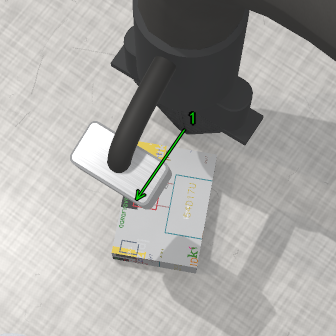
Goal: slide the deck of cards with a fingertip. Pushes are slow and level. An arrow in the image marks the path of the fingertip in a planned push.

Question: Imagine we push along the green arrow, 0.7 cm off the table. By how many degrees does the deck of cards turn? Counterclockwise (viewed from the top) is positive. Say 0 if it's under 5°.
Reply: 21
